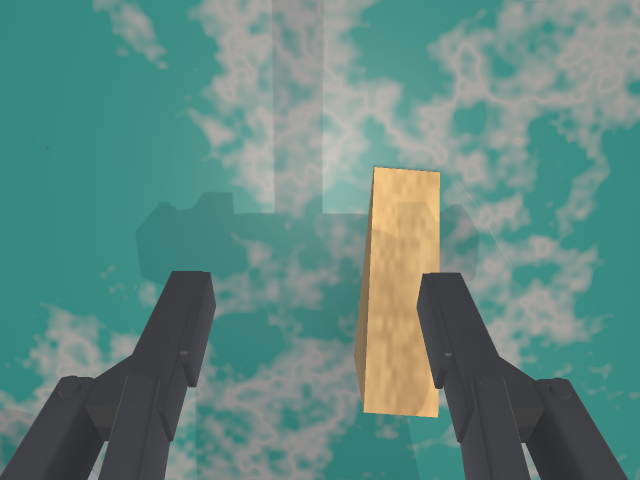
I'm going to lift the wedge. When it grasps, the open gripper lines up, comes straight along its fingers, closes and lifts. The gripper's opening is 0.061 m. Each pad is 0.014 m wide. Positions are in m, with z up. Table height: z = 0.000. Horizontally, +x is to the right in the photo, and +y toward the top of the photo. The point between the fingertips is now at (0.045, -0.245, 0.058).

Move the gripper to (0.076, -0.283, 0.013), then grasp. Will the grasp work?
Yes

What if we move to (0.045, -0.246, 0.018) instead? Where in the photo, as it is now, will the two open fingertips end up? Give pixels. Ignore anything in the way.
(237, 258) and (396, 259)

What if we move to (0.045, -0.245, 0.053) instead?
(217, 283) and (415, 284)

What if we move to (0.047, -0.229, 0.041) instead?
(231, 222) and (418, 224)

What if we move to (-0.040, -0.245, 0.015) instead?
(20, 253) and (177, 254)

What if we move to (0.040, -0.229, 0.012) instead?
(225, 211) and (382, 212)

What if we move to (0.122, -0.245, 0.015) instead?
(437, 253) and (593, 254)

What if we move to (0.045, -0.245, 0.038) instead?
(226, 269) and (406, 270)

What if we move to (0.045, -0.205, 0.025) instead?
(228, 147) and (403, 148)
